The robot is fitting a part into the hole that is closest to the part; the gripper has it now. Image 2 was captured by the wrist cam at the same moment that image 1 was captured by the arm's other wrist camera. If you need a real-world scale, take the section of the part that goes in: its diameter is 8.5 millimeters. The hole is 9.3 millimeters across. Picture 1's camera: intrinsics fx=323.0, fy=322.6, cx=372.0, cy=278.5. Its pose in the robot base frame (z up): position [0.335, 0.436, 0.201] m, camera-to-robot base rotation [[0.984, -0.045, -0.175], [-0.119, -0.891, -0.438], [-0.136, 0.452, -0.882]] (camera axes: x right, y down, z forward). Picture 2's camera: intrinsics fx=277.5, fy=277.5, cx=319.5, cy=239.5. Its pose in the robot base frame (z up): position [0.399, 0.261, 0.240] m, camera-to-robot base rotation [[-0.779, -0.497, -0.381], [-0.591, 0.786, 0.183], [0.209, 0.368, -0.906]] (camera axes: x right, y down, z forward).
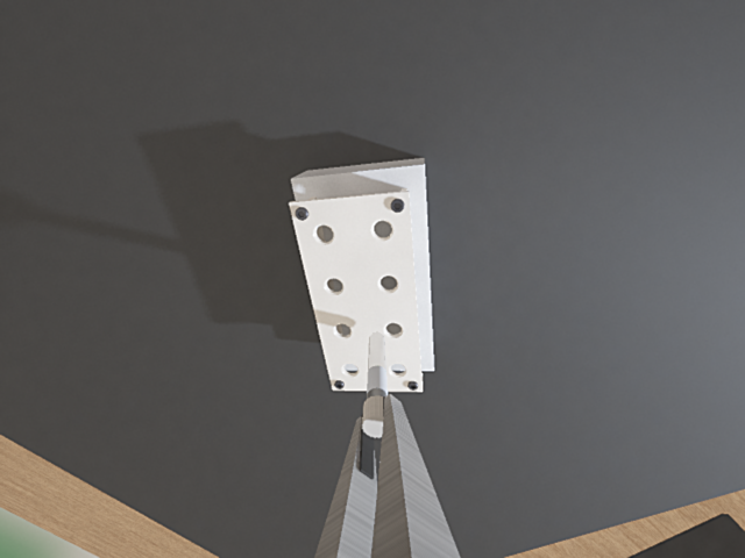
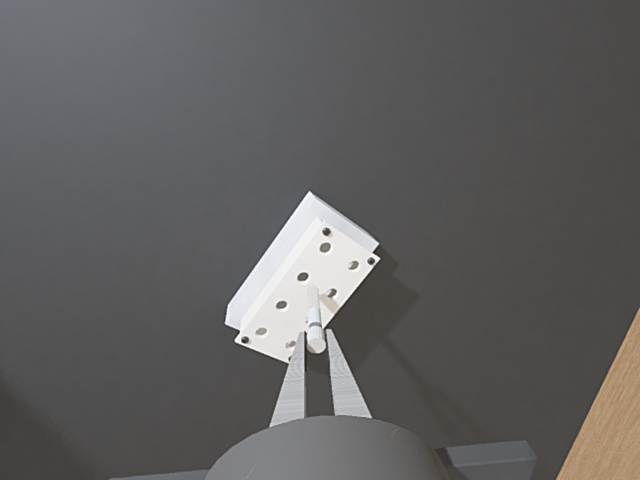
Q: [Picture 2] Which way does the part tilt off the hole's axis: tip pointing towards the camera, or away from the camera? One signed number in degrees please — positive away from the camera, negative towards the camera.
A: 3
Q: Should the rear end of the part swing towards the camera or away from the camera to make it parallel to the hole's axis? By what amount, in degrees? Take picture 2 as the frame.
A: 3 degrees away
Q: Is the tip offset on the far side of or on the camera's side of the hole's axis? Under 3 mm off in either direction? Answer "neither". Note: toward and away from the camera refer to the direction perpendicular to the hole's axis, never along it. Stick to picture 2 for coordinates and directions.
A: Far side
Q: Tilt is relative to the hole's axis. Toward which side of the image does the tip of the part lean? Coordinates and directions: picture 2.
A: Right
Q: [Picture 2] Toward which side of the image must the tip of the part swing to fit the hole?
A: Left
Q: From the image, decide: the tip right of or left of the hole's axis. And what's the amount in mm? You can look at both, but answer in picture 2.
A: 3.8 mm right
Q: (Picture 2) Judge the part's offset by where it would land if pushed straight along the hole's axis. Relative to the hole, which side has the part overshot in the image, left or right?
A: Right
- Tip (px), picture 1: (376, 338)
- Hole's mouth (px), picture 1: (393, 330)
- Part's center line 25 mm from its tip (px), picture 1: (377, 367)
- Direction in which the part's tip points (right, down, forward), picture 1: [0.01, -0.37, 0.93]
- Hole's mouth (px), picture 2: (303, 278)
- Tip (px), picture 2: (312, 289)
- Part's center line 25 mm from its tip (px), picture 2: (314, 309)
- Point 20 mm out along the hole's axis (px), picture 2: (307, 292)
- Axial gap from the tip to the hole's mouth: 8.7 mm
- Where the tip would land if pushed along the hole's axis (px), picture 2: (310, 284)
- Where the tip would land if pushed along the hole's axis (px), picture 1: (378, 328)
